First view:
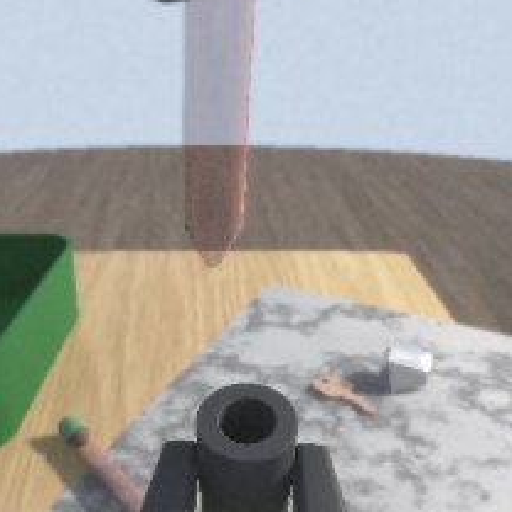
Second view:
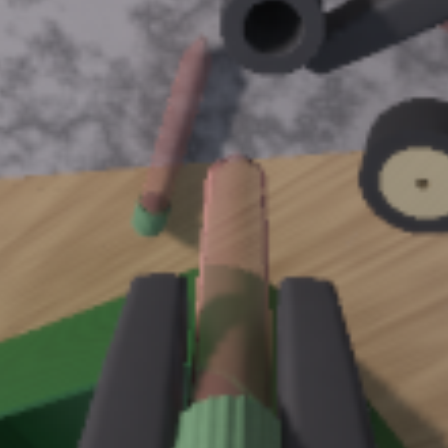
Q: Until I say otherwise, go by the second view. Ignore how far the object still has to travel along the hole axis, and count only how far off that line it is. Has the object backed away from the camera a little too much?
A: Yes
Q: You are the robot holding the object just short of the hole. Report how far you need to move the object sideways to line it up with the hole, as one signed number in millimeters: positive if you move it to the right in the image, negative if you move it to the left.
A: +6.4 mm
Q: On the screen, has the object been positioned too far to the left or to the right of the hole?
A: It has been positioned too far to the left.
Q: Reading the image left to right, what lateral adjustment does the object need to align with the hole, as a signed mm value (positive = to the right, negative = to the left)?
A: +6.4 mm
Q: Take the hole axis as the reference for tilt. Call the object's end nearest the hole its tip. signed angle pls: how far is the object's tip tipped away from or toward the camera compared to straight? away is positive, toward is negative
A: +2.8°
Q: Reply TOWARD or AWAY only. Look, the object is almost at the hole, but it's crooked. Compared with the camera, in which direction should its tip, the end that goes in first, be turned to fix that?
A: TOWARD
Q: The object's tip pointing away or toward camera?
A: away
